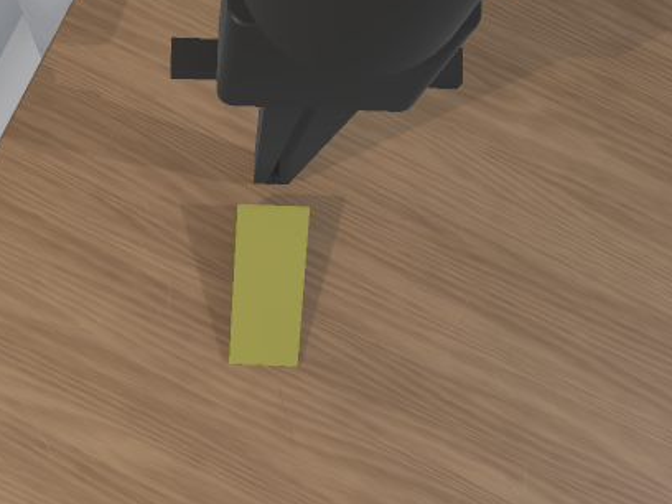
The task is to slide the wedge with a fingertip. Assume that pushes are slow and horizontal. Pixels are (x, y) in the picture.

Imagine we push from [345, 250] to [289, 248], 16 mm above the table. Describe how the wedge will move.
It slides, and turns counterclockwise by about 10° (seen from above).
